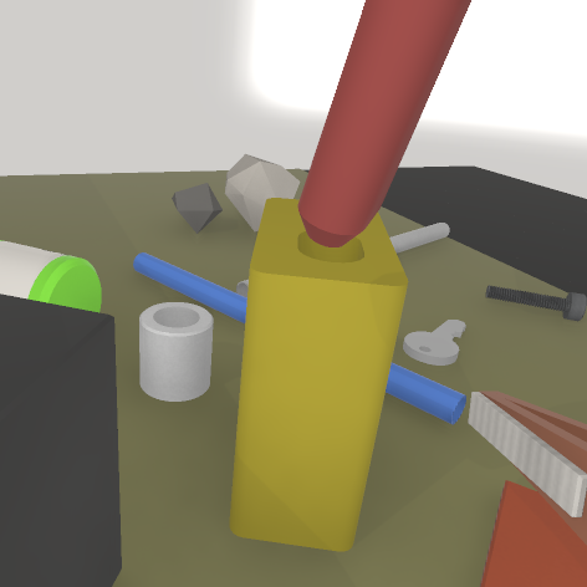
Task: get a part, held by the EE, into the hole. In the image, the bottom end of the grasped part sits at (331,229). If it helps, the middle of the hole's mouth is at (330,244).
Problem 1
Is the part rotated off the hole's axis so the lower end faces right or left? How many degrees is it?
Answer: 11.5° left
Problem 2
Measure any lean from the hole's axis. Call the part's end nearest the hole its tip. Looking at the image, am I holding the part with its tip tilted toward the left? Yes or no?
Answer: Yes
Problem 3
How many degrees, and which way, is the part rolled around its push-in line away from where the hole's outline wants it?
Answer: 19.5° clockwise.
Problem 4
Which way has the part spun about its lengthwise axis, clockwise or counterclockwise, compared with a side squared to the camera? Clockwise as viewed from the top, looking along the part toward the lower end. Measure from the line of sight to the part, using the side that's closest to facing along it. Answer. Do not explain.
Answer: Clockwise
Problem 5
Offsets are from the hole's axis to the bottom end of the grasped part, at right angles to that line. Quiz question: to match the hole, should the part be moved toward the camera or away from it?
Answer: Away from it
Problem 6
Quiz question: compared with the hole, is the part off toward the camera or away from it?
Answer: Toward it
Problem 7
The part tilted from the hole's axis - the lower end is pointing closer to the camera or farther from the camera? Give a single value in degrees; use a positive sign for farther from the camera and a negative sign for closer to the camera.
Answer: 13.3
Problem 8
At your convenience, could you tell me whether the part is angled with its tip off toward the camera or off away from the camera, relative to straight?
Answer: Away
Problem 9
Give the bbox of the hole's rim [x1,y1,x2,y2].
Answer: [297, 229, 364, 262]
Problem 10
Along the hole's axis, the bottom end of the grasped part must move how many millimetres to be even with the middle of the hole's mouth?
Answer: 13 mm
